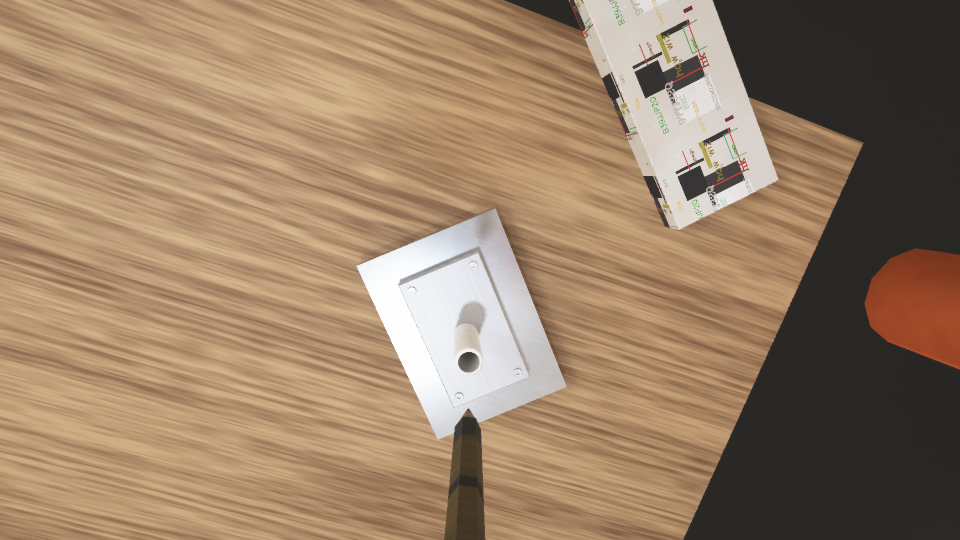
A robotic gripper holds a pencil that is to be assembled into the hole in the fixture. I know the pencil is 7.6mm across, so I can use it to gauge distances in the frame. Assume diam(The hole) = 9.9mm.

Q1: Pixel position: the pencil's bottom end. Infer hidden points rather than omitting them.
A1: (468, 409)

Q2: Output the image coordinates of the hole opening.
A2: (468, 362)

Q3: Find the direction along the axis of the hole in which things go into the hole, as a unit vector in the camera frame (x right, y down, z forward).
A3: [-0.06, -0.18, 0.98]

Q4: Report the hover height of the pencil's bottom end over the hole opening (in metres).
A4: 0.0672 m

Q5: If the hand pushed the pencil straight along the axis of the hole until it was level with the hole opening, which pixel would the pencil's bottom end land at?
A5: (462, 340)

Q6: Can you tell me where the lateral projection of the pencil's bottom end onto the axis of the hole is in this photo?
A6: (477, 439)

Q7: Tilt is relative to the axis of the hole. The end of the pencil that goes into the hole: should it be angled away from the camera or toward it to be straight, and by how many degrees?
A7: Toward the camera, 6°

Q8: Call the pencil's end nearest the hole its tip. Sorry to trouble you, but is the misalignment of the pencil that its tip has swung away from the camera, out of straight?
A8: Yes

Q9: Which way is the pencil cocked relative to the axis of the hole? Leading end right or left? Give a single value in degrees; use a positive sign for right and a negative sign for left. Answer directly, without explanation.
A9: +2

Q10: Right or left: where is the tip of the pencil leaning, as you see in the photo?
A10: right

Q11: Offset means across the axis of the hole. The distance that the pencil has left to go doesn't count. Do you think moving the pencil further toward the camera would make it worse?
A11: Yes

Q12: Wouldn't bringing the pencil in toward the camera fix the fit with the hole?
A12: No
